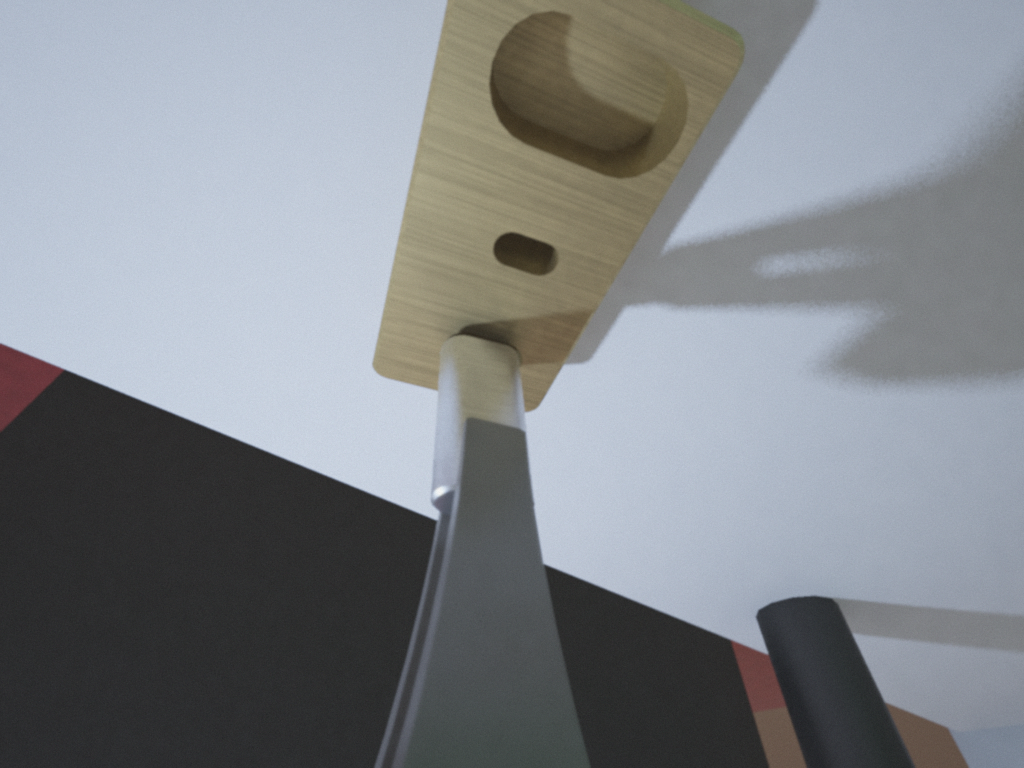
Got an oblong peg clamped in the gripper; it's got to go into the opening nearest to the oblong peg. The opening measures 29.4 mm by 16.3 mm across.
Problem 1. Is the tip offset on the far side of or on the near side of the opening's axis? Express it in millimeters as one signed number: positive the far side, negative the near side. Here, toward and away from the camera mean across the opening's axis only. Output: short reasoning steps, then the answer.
Tip at (480, 354), opening at (483, 355)
Gap along the axis ≈ 3.8 mm
Pushed straight in, it lands at (480, 347)
Its miss has a component of 7.6 px to the near side
Scale that way ≈ 2.12 px/mm
Offset = 7.6 / 2.12 = 3.6 mm
So: -3.6

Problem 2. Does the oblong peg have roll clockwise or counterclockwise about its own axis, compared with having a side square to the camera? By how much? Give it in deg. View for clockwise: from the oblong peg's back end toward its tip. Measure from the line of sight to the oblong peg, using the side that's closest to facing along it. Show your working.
Across its tip, its midline runs from (444, 346) to (514, 362)
Square to the camera, that would run from (443, 355) to (516, 353)
So it's rolled about 18° clockwise
So: 18 degrees clockwise

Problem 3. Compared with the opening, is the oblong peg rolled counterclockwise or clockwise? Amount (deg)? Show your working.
Across its tip, its midline runs from (444, 346) to (514, 362)
Matched to the opening, that would run from (444, 346) to (514, 362)
So it's rolled about 0°
So: 0 degrees

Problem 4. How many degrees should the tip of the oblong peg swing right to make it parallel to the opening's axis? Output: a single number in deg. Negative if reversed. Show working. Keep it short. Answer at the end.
Tip at (480, 354)
30 mm back along its center line: (481, 418)
If it were straight, that would be at (475, 418)
The difference has a component of 6.7 px right
At about 3.28 px/mm, that's 6.7 / 3.28 = 2.0 mm
Its back end leans asin(2.0 / 30) = 4° that way, so its tip points left
So: 4
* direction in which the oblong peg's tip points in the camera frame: [-0.06, -0.70, 0.71]
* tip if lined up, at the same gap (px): (482, 362)
